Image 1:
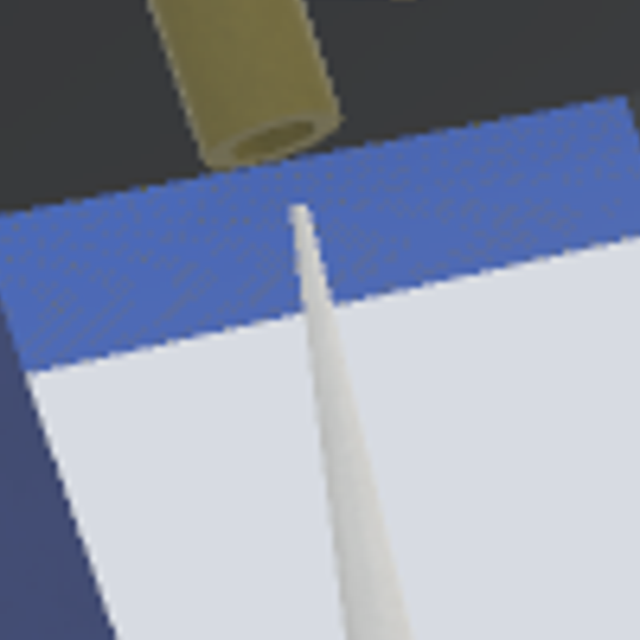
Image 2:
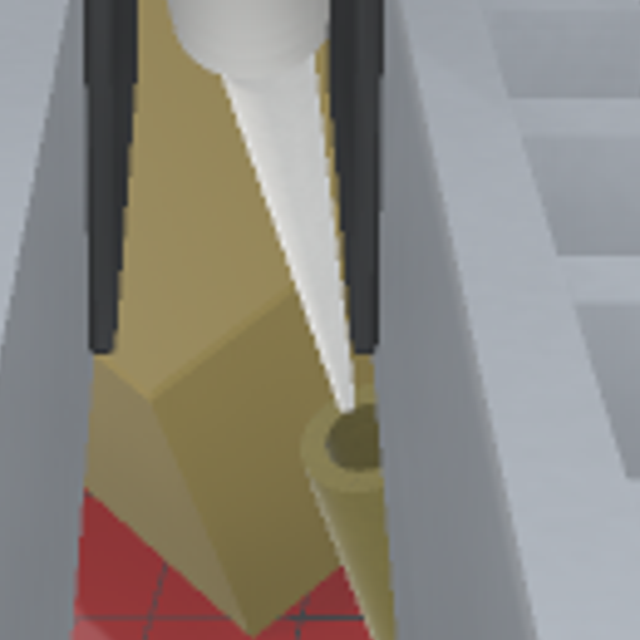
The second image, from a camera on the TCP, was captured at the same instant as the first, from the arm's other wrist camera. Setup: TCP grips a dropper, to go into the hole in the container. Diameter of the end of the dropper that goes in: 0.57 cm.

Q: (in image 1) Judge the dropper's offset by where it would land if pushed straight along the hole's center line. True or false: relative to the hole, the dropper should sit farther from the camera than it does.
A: True
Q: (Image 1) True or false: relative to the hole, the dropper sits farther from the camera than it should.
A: False
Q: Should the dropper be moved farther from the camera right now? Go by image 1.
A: Yes
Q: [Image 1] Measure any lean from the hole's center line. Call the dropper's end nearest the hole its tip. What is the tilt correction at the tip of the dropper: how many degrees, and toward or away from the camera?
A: 16.5° toward the camera
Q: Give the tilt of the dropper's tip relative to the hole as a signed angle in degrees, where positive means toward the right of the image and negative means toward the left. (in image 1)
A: +7.6°
